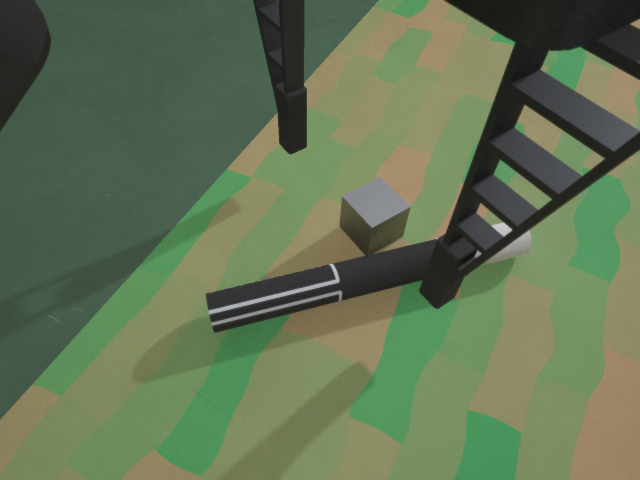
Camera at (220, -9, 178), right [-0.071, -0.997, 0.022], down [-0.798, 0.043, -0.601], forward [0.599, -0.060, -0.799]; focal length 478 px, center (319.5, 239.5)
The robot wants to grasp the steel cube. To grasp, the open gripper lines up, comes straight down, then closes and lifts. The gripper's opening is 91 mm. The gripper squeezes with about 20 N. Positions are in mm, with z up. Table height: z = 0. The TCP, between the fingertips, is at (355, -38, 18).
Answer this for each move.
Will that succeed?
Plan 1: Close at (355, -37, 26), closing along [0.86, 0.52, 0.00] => No.
